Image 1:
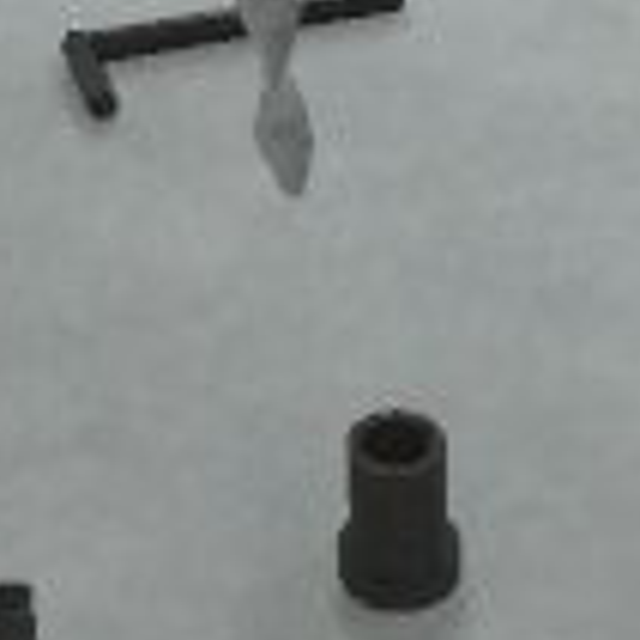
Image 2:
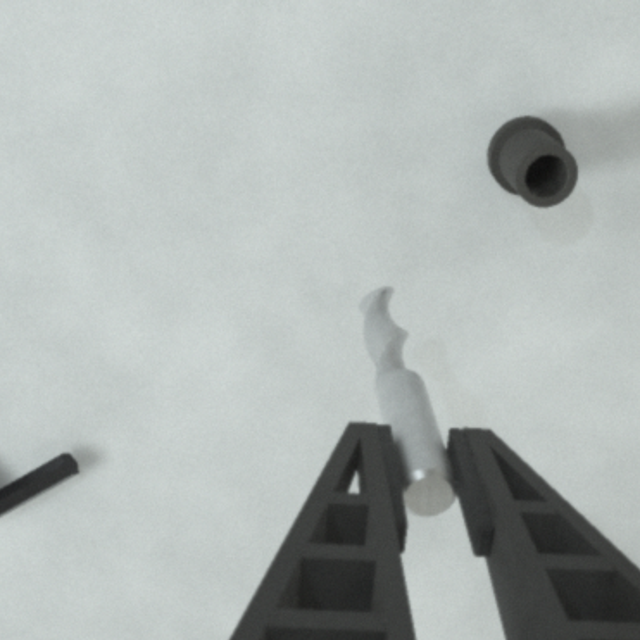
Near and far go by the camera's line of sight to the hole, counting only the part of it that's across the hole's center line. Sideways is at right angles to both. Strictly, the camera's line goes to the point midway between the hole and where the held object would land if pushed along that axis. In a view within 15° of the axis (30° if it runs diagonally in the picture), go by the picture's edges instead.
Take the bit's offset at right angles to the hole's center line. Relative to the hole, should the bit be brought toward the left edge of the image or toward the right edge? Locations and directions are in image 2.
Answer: It should be brought toward the right edge.
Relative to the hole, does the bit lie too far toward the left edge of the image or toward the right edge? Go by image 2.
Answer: It lies too far toward the left edge.
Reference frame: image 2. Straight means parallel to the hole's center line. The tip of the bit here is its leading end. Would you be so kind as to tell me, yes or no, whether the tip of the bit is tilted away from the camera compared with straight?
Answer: No
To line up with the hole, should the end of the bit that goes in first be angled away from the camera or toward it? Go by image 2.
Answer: away
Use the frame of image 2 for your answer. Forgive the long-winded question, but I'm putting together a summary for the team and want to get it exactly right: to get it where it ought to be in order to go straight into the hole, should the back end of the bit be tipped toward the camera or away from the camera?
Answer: Toward
